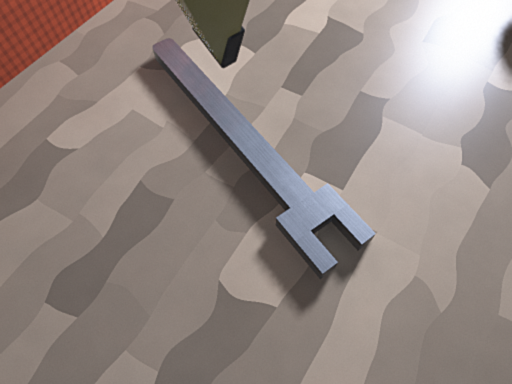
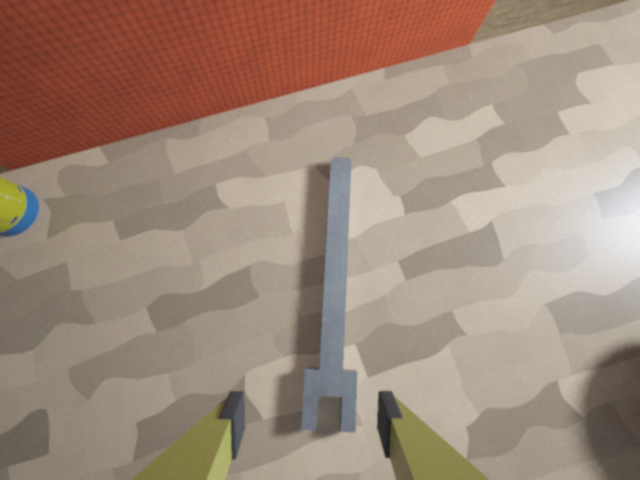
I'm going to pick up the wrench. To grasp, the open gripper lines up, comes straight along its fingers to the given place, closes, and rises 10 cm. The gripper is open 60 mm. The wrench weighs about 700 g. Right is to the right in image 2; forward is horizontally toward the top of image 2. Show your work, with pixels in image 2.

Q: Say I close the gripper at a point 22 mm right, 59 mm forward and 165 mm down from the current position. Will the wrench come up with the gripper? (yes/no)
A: Open fingertips: [304, 293] and [364, 294]
Their height above the table: 8 mm
Way in: clear.
The fingers overlap it by 8 mm from their tips.
Width at the pads: 22 mm
Once gripped, the pads press on it head-on.
Weight: about 700 g
Center of mass: [334, 295]
The pads can hold that.
Answer: yes
